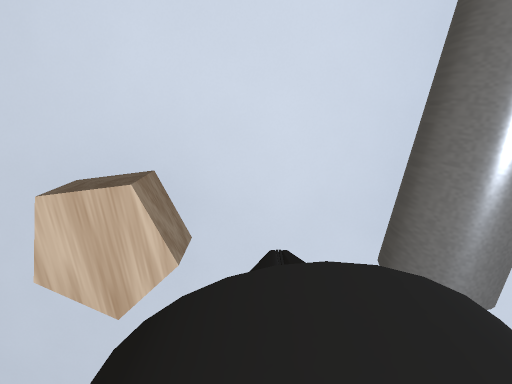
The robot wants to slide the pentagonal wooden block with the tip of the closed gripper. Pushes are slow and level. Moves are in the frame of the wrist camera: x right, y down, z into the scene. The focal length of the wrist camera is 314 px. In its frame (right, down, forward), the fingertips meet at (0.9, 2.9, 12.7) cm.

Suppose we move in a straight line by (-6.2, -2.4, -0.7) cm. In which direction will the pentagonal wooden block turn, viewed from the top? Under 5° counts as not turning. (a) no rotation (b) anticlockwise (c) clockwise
b
